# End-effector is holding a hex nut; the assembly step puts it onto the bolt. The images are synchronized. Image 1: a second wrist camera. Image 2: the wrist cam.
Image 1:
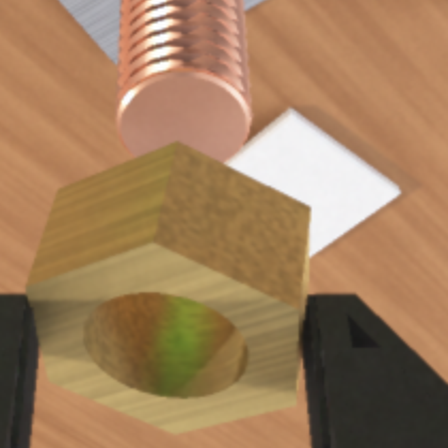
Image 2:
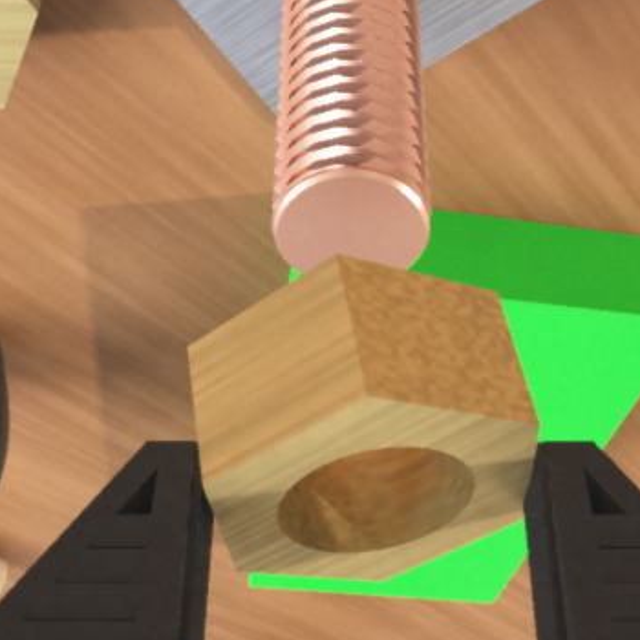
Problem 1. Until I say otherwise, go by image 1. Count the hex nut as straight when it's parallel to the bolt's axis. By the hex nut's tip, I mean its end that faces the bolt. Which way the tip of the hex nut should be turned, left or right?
It should be turned to the left.
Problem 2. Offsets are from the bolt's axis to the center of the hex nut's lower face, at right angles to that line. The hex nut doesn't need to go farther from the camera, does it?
No, it doesn't.
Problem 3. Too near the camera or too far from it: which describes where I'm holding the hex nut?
Too far from it.
